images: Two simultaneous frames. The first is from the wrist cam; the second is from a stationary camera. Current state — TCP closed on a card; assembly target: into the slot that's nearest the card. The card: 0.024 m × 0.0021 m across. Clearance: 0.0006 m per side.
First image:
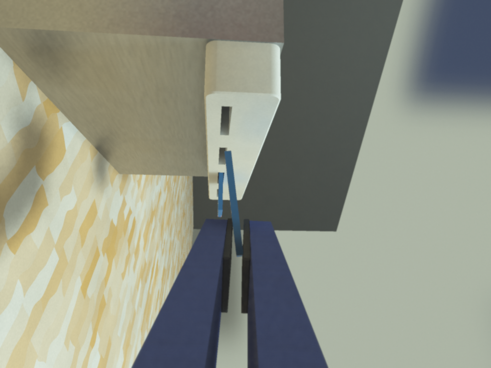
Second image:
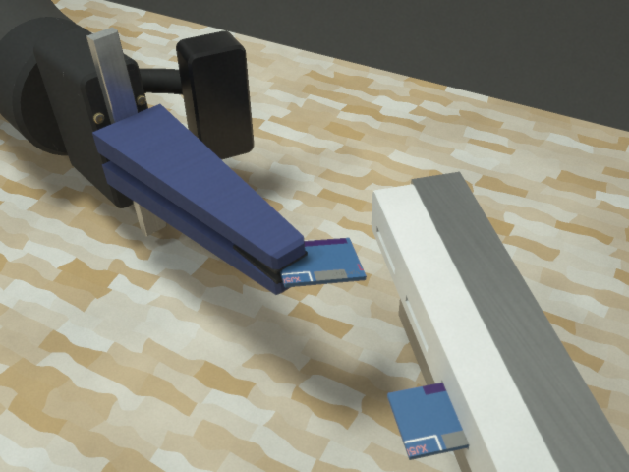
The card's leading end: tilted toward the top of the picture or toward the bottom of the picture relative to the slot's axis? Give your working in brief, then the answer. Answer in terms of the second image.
Leading end at (357, 258)
20 mm back along its center line: (308, 262)
If it were straight, that would be at (308, 266)
The difference has a component of 4.1 px toward the top of the picture
At about 2.56 px/mm, that's 4.1 / 2.56 = 1.6 mm
Its back end leans asin(1.6 / 20) = 5° that way, so its leading end points toward the bottom of the picture
Answer: down

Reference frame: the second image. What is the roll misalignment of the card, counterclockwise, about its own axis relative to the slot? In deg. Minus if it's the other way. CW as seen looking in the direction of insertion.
3

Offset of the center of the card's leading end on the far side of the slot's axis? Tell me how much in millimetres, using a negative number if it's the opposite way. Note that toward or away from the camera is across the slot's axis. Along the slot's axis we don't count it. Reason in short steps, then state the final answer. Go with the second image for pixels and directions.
The second image: leading end at (357, 258), slot at (385, 249)
The first image: leading end at (228, 161), slot at (225, 122)
Let g be the gap along the axis, d the offset away from the second image's camera, and s the offset downward in the second image
s ≈ 1.6 mm
In the second image it looks 11.4 mm out along the axis: 0.97 g + 0.24 d = 11.4
In the first image it looks 1.3 mm across the axis (right is positive): -0.7 d - 0.71 s = 1.3
Solving: g = 12.6 mm, d = -3.5 mm
Answer: -3.5

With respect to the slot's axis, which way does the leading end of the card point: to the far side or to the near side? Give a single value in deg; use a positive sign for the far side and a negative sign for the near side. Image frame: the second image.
6
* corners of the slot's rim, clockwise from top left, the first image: (221, 106), (232, 106), (228, 135), (220, 135)
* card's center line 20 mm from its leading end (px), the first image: (235, 219)
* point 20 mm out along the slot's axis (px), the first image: (224, 179)
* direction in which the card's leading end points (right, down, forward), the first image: [-0.12, -0.97, 0.20]
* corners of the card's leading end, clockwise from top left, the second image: (349, 237), (366, 276), (365, 280), (349, 241)
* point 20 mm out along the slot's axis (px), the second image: (337, 257)
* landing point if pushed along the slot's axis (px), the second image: (388, 253)
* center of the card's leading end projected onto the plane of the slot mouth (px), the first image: (229, 126)
